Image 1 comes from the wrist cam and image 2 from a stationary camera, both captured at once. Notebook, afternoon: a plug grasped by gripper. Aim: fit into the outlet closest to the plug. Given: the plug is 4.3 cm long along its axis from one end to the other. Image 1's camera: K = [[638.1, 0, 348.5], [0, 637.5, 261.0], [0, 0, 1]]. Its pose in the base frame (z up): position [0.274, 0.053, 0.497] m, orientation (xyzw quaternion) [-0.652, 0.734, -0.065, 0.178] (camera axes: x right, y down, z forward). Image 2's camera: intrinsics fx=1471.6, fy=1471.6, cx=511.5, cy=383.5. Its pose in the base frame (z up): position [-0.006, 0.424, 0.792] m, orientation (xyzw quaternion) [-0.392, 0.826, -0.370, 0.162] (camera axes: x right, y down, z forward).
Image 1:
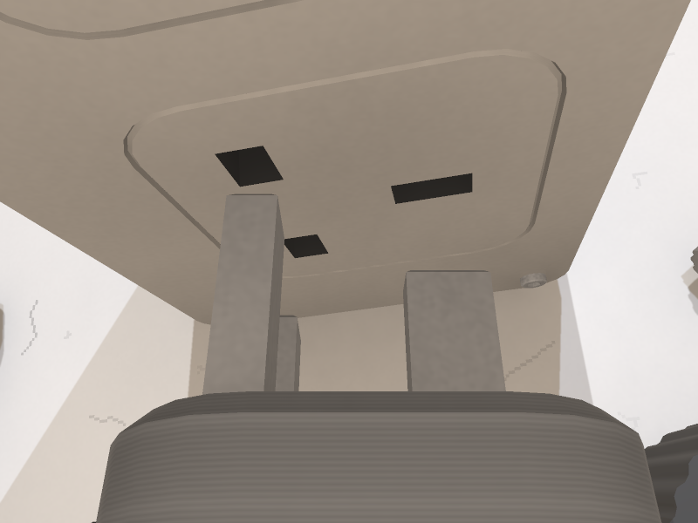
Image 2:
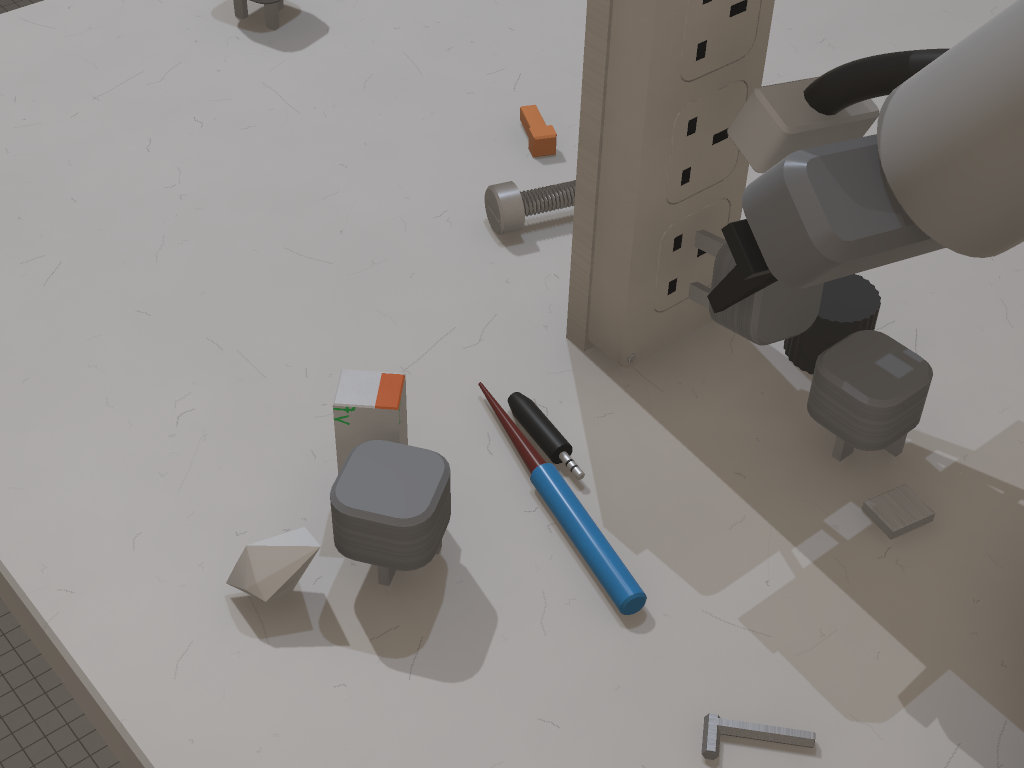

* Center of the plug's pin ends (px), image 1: (368, 277)
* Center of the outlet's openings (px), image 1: (364, 199)
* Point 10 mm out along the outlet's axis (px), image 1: (373, 285)
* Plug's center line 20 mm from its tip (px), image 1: (372, 490)
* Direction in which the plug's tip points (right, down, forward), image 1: [0.00, -0.86, 0.51]
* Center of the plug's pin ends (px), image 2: (712, 259)
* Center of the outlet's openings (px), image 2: (691, 256)
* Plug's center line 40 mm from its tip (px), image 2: (785, 295)
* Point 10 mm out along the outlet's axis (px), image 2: (709, 268)
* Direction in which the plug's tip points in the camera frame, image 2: [-0.59, -0.40, 0.70]
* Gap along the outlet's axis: 10.8 mm
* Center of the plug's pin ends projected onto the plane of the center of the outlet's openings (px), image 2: (693, 246)
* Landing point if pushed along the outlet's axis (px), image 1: (358, 179)

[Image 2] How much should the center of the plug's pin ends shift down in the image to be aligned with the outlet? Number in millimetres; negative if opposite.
3.5

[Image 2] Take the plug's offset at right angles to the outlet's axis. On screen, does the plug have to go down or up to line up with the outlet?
Down

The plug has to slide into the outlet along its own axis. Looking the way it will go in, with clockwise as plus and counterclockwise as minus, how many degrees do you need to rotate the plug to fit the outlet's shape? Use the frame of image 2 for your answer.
-11°

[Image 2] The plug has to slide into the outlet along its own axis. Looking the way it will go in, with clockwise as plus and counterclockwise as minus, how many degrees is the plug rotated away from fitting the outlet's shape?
+11°

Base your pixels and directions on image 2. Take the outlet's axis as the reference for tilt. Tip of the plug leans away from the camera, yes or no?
Yes

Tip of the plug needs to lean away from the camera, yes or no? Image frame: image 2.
No

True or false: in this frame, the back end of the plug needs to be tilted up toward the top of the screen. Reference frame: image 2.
False

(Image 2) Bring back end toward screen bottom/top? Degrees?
Toward screen bottom, 6°

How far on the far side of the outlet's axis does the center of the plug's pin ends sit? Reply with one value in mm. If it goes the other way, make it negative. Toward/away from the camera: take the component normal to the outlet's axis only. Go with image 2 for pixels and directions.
-3.3

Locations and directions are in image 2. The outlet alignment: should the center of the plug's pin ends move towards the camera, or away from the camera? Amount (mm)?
Away, 3.3 mm

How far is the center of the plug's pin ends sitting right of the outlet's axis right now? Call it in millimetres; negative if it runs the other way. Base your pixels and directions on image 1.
-0.5
